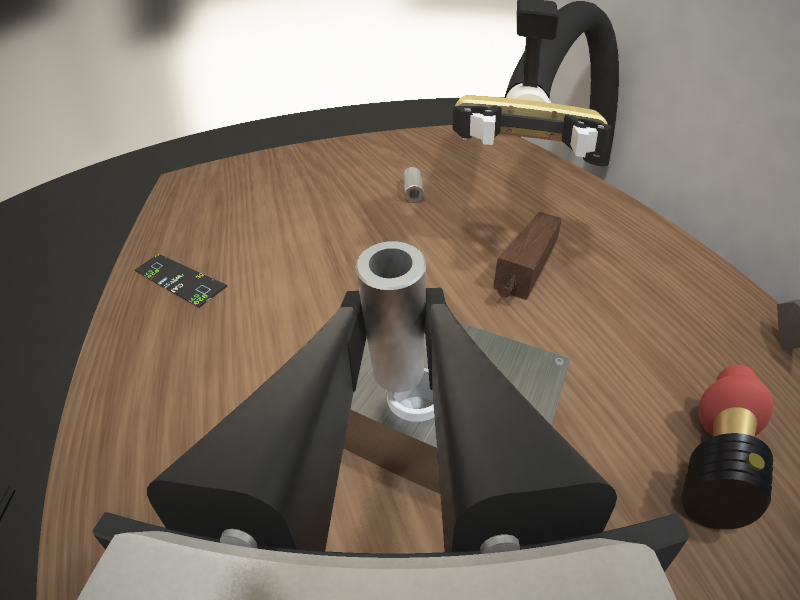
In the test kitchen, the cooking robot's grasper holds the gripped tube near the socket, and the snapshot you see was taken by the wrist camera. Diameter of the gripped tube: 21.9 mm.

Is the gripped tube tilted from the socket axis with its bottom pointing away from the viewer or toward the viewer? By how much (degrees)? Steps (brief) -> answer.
Bottom at [398, 370]
50 mm back along its center line: [392, 290]
If it were straight, that would be at [395, 274]
The difference has a component of 14.9 px toward the viewer
At about 1.73 px/mm, that's 14.9 / 1.73 = 8.6 mm
Its tail end leans asin(8.6 / 50) = 10° that way, so its bottom points away from the viewer
Answer: away, 10 degrees

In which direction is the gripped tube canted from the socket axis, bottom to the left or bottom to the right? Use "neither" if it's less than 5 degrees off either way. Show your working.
Bottom at [398, 370]
50 mm back along its center line: [392, 290]
If it were straight, that would be at [395, 274]
The difference has a component of 2.4 px to the left
At about 2.94 px/mm, that's 2.4 / 2.94 = 0.8 mm
Its tail end leans asin(0.8 / 50) = 1° that way, so its bottom points to the right
Answer: neither

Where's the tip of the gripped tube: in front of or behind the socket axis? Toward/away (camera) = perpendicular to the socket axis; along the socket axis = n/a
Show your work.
Bottom at [398, 370], socket at [416, 388]
Gap along the axis ≈ 11.0 mm
Pushed straight in, it lands at [398, 386]
Its miss has a component of 2.9 px away from the viewer
Scale that way ≈ 1.72 px/mm
Offset = 2.9 / 1.72 = 1.7 mm
Answer: behind

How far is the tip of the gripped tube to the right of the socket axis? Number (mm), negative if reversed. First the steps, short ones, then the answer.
Bottom at [398, 370], socket at [416, 388]
Gap along the axis ≈ 11.0 mm
Pushed straight in, it lands at [398, 386]
Its miss has a component of 18.0 px to the left
Scale that way ≈ 2.23 px/mm
Offset = 18.0 / 2.23 = 8.1 mm
Answer: -8.1

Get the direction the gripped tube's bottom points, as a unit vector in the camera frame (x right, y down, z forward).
[0.04, 0.66, 0.75]

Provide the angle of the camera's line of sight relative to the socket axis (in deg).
39 degrees

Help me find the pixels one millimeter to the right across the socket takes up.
2.2

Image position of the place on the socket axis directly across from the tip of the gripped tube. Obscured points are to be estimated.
[417, 372]

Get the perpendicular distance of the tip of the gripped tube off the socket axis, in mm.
8.2 mm

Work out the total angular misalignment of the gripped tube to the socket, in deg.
10 degrees
